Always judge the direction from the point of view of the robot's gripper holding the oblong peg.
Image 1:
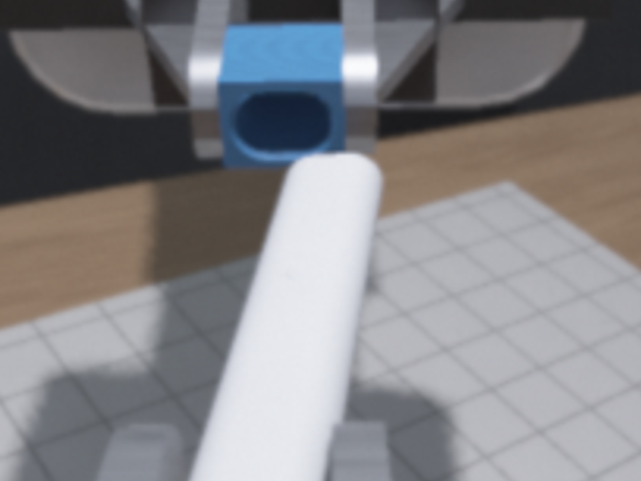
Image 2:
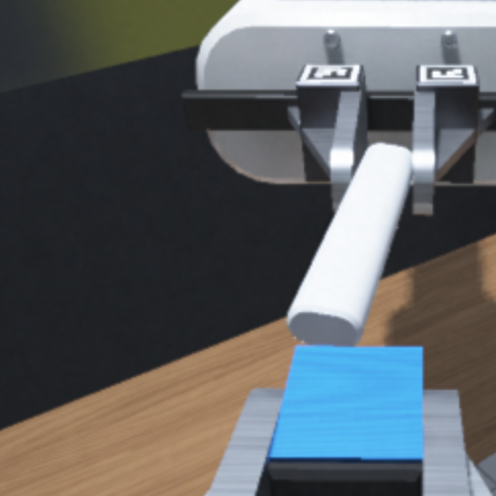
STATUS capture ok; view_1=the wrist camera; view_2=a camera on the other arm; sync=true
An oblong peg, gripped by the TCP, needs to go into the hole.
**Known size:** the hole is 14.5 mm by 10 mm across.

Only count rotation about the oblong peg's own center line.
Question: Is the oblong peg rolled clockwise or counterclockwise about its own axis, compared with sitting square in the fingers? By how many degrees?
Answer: counterclockwise, 6.5°
